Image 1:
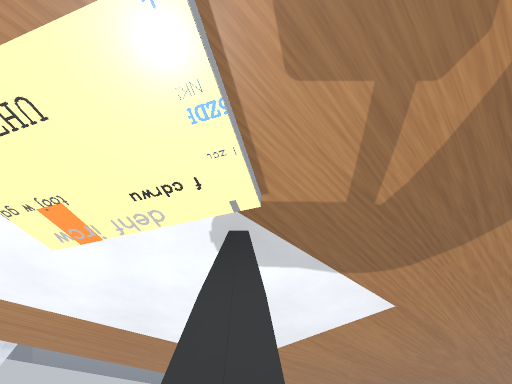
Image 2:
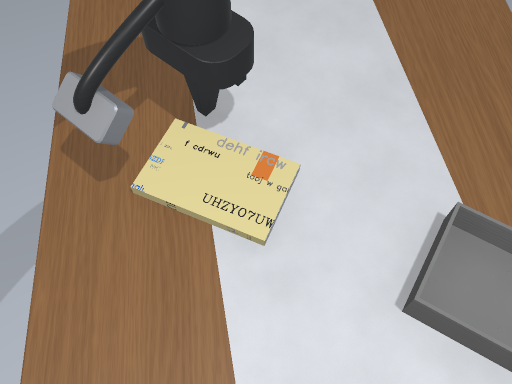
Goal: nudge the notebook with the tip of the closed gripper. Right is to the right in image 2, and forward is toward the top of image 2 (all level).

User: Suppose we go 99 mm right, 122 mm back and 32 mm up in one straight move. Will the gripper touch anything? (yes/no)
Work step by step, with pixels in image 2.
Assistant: Path of the gripper's tip: (206, 110) to (312, 198)
Height above the table: 5 mm to 37 mm
Nothing is in the way.
Answer: no
